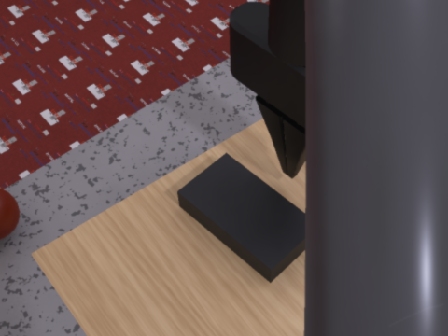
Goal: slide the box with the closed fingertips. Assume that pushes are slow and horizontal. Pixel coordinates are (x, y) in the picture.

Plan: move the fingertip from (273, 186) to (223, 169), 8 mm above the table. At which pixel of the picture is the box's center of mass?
(247, 215)

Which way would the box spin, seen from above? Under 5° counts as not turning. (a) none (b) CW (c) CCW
c
